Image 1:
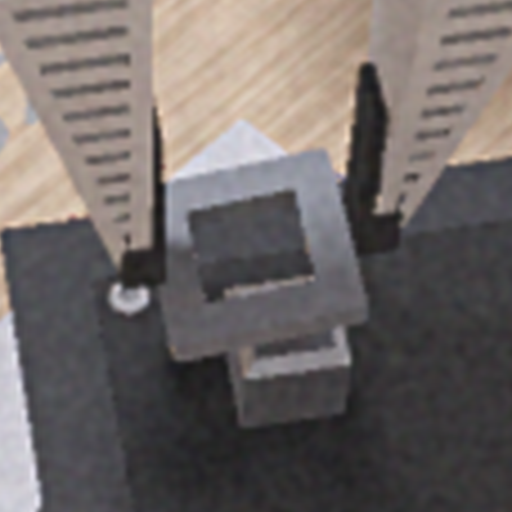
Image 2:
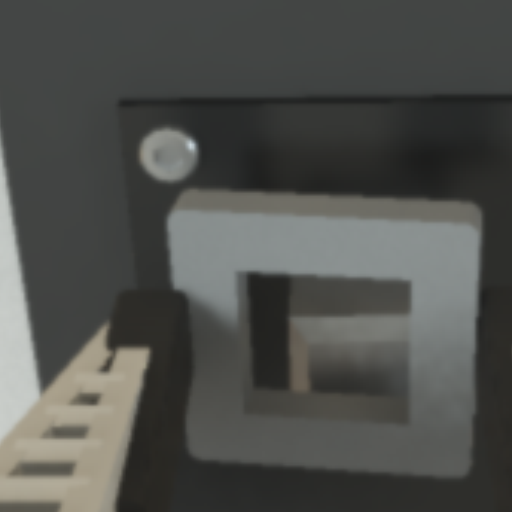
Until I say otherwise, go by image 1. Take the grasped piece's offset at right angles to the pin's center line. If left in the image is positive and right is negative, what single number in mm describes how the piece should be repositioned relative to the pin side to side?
-6 mm
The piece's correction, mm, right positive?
6 mm
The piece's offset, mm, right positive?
-6 mm
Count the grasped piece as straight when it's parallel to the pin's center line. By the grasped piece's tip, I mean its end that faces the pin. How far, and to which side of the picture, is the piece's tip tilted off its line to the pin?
7.1° to the right
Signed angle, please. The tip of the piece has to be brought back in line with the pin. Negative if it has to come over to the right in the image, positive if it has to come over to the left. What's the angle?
7.1°
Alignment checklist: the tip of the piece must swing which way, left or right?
left
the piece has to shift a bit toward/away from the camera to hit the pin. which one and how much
toward, 9 mm
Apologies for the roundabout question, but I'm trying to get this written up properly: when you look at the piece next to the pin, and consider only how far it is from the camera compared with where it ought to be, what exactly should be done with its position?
Move it closer to the camera
